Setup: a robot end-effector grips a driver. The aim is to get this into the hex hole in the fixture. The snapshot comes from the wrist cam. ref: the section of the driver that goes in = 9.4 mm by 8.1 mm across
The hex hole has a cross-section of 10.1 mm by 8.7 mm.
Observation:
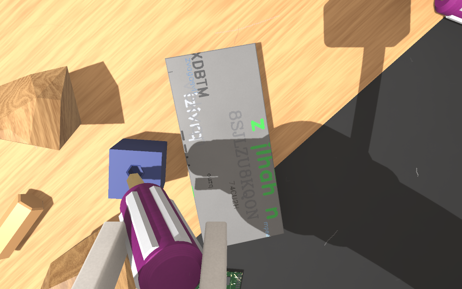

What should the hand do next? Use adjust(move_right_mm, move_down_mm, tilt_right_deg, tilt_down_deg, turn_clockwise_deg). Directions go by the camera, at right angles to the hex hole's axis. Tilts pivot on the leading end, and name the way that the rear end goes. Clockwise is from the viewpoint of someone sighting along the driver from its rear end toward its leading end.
adjust(-0.7, -1.6, -19, -6, 5)
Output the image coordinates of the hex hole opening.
[135, 172]
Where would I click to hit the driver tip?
[134, 179]
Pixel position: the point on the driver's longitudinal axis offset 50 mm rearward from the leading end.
[149, 216]
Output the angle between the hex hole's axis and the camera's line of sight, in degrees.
19°
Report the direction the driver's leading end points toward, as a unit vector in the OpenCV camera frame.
[-0.42, -0.28, 0.86]
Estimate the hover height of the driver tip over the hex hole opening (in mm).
9 mm
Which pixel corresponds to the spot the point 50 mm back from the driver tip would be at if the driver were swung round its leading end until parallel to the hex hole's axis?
[114, 209]
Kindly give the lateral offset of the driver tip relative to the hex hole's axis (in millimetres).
2 mm
